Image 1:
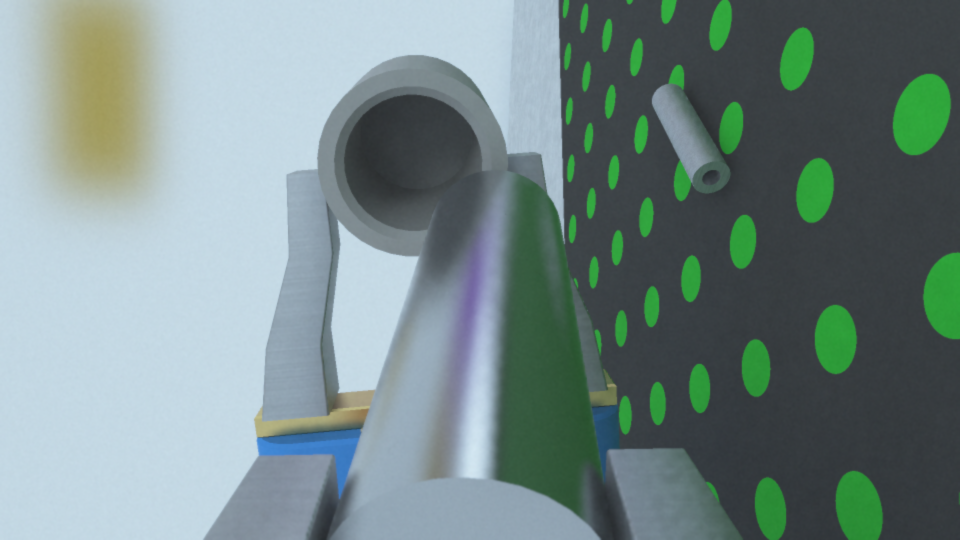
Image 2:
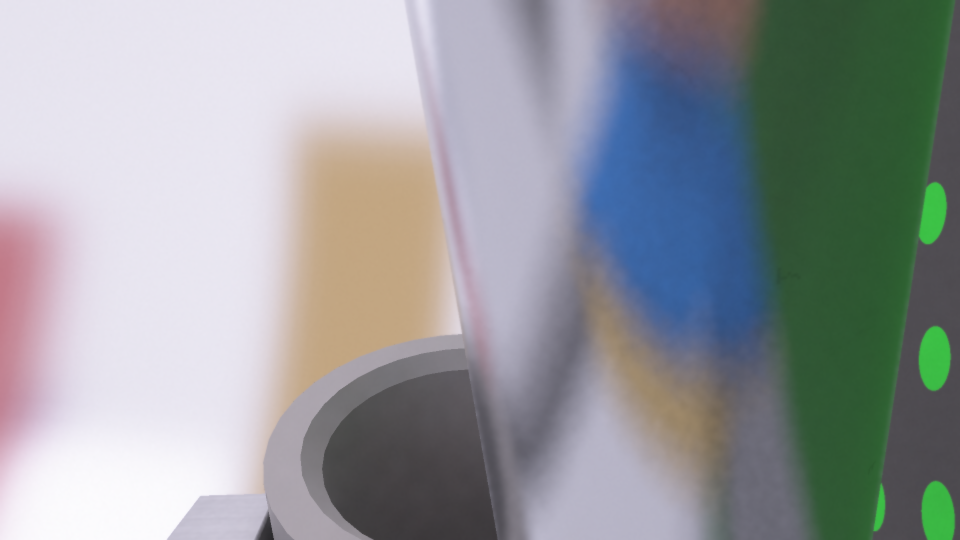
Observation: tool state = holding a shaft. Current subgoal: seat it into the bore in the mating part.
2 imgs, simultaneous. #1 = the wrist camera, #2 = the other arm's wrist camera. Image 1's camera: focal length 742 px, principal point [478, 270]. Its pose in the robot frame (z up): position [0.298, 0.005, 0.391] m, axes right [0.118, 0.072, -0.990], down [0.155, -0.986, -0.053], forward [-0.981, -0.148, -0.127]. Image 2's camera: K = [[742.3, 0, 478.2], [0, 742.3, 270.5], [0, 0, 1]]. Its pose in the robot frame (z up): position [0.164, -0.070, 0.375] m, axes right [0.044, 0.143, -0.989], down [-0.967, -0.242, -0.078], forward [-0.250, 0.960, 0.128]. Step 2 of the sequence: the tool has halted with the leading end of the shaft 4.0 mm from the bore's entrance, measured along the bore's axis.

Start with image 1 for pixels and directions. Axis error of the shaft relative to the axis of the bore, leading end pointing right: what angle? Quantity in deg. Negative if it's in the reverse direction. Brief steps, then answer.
Leading end at [495, 233]
50 mm back along its center line: [487, 334]
If it were straight, that would be at [519, 320]
The difference has a component of 31.4 px left
At about 5.92 px/mm, that's 31.4 / 5.92 = 5.3 mm
Its rear end leans asin(5.3 / 50) = 6° that way, so its leading end points right
Final answer: +6
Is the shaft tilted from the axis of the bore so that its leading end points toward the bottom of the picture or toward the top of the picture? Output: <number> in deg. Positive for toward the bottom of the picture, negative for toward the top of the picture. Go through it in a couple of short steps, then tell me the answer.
Leading end at [495, 233]
50 mm back along its center line: [487, 334]
If it were straight, that would be at [519, 320]
The difference has a component of 14.7 px toward the bottom of the picture
At about 5.44 px/mm, that's 14.7 / 5.44 = 2.7 mm
Its rear end leans asin(2.7 / 50) = 3° that way, so its leading end points toward the top of the picture
Final answer: -3
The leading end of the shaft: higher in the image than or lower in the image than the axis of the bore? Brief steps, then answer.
Leading end at [495, 233], bore at [413, 166]
Gap along the axis ≈ 4.0 mm
Pushed straight in, it lands at [494, 228]
Its miss has a component of 63.4 px toward the bottom of the picture
Scale that way ≈ 4.2 px/mm
Offset = 63.4 / 4.2 = 15.1 mm
Final answer: Lower
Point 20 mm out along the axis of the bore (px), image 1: [411, 186]
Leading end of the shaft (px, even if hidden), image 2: [671, 506]
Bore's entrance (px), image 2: [469, 433]
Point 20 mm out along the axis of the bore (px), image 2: [462, 265]
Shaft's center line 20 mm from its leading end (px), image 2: [666, 308]
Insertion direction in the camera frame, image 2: [0.03, 0.91, 0.42]
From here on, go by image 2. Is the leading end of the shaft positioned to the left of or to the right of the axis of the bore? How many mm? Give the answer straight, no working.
19.4 mm right
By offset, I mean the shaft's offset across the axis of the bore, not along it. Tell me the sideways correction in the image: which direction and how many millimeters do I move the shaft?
Left, 19.4 mm
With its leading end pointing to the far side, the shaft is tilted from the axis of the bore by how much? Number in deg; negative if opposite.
+3
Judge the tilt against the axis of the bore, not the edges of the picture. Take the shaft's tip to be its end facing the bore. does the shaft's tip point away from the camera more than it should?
yes
